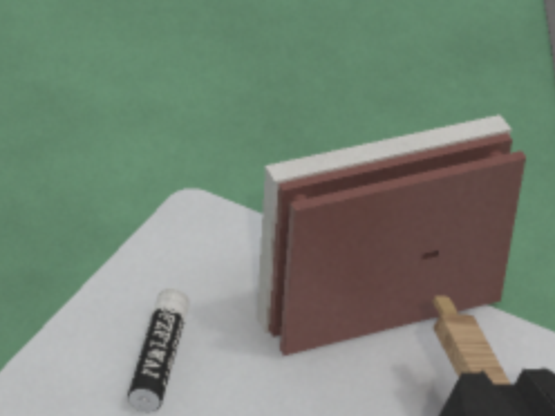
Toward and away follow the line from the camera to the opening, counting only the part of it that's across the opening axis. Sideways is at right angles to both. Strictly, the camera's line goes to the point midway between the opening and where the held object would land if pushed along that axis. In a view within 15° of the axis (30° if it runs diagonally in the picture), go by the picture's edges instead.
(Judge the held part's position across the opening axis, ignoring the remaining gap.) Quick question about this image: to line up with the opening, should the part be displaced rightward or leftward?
It should be displaced rightward.
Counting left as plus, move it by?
-4.8 mm
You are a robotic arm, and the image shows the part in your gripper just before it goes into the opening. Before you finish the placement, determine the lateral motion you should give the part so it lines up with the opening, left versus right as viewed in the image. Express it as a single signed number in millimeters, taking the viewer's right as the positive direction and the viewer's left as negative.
+4.8 mm
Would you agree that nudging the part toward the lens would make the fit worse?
Yes
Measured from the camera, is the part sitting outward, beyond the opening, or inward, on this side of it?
Inward
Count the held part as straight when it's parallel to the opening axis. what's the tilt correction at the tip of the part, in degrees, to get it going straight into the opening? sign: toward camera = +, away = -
-5°
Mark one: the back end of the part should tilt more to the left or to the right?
right
